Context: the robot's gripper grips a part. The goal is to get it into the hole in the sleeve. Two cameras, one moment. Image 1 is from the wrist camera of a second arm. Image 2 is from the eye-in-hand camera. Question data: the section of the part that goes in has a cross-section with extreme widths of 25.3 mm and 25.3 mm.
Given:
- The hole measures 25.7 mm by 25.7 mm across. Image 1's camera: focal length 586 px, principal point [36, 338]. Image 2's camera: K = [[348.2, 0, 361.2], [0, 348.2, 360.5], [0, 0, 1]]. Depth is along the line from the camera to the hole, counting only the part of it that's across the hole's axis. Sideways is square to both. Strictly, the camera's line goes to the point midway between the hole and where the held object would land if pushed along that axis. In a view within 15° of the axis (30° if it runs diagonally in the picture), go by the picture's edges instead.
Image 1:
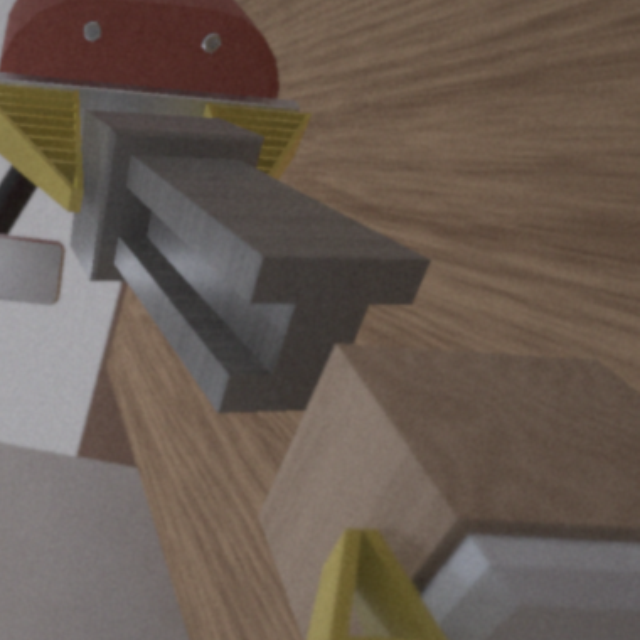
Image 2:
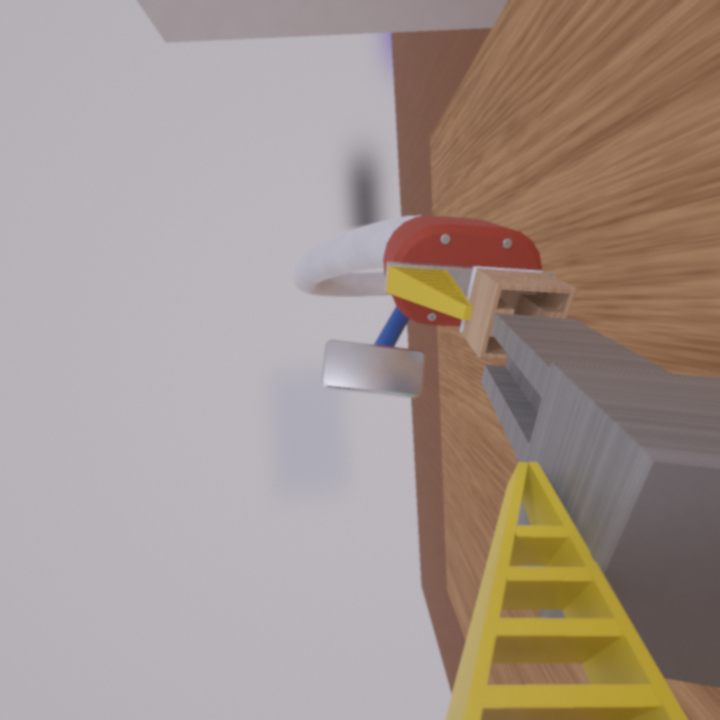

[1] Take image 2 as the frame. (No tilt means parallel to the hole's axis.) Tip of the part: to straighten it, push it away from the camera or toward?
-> Toward

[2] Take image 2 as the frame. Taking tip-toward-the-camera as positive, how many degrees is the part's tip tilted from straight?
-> -11 degrees

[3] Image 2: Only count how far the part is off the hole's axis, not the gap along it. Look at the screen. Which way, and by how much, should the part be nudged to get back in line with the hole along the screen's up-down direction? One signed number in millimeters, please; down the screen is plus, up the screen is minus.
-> -7 mm

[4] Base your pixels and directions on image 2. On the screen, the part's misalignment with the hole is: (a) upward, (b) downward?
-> (b) downward

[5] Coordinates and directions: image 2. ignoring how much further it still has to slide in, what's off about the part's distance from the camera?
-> it's too close
